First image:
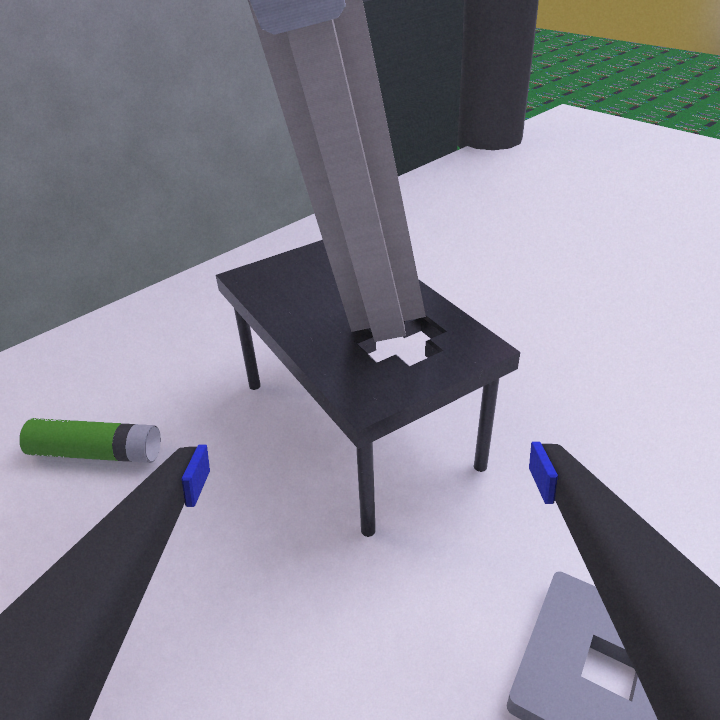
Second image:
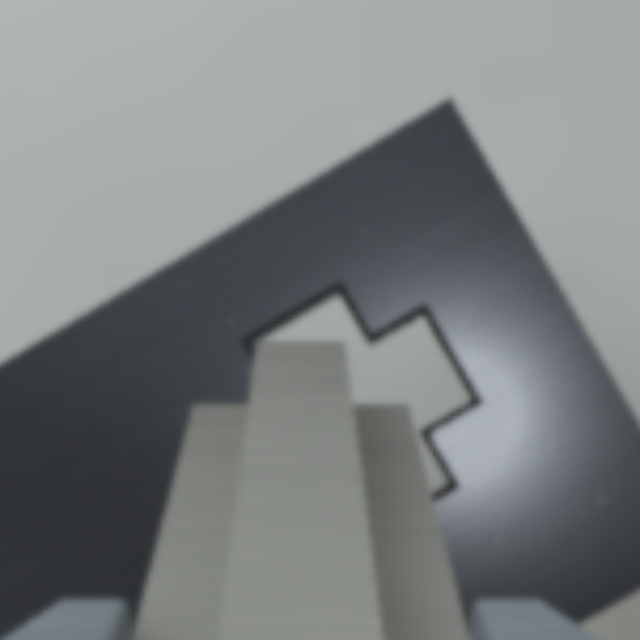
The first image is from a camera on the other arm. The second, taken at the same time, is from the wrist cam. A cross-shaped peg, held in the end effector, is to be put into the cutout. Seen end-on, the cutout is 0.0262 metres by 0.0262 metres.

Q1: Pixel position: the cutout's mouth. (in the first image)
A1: (400, 336)
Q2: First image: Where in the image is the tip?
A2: (387, 314)
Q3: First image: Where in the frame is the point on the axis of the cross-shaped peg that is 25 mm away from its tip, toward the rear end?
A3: (371, 252)
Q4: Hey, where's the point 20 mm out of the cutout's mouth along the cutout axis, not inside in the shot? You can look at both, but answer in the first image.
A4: (400, 284)
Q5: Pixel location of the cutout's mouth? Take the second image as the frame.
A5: (350, 413)
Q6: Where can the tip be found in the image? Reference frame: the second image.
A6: (300, 446)
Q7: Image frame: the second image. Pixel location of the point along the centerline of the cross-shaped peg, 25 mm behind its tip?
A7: (300, 495)
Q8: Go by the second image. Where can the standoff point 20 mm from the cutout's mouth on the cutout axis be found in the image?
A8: (341, 412)
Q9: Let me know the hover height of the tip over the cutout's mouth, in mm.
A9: 5.1
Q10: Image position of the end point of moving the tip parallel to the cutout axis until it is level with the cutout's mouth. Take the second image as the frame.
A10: (303, 446)
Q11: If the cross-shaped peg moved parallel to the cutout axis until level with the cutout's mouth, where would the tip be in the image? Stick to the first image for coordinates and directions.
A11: (387, 327)
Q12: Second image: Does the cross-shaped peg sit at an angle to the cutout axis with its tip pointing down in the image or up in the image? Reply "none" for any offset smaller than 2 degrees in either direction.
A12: up
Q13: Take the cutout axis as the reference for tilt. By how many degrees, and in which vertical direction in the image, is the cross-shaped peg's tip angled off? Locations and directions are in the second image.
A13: 11.0° up
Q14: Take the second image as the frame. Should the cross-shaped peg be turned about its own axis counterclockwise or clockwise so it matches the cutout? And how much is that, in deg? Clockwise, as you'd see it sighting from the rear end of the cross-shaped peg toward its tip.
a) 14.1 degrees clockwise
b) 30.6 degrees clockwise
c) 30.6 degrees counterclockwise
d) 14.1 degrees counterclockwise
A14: c
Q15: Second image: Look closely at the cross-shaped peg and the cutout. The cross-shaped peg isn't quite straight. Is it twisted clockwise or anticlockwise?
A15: clockwise
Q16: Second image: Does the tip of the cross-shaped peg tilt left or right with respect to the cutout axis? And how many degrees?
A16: 3.9 degrees left
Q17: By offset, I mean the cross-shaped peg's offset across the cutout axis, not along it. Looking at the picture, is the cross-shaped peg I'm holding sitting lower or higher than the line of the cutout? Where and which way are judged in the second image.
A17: lower
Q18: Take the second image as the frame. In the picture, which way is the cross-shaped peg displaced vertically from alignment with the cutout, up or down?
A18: Down
